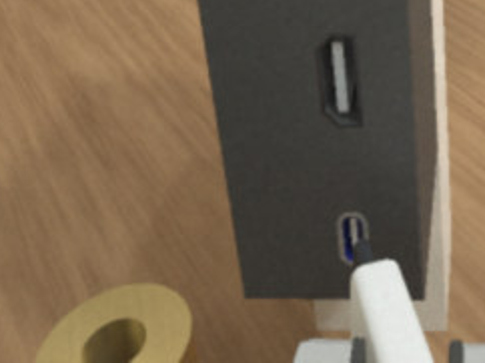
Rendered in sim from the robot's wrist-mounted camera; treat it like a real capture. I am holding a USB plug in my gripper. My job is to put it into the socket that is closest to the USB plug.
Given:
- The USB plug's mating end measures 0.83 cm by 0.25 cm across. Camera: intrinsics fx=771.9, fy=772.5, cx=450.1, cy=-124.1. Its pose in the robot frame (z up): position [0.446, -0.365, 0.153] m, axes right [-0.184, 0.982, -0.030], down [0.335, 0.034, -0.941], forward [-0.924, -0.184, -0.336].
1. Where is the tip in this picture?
[360, 260]
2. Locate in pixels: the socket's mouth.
[353, 239]
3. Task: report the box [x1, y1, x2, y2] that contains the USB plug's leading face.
[352, 237, 369, 282]
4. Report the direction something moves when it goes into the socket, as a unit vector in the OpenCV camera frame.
[0.04, -0.34, 0.94]
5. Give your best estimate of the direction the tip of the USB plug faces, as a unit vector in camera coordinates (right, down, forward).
[-0.35, -0.32, 0.88]
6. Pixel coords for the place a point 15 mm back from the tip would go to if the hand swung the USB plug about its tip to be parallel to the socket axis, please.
[343, 355]
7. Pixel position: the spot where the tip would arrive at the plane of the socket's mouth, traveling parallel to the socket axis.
[365, 234]
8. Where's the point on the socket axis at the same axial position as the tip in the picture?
[348, 265]
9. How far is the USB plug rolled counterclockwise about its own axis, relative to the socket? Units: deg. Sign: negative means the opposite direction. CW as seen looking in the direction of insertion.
-4.4
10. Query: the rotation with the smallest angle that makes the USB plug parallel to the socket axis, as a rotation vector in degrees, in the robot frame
[0, -1, -23]
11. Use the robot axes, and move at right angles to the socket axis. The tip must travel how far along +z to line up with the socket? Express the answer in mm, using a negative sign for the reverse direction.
-1.0
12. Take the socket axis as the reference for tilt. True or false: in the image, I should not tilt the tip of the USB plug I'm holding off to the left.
True
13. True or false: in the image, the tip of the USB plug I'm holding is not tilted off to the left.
False
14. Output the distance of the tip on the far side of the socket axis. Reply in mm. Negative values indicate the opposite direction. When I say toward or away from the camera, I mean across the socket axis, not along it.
-1.4
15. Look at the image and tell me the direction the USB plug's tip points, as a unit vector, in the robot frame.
[-0.86, -0.51, 0.02]
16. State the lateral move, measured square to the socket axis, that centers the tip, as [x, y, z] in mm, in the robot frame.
[0.3, -1.9, -1.0]
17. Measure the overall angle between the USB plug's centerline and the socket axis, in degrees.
22.6°
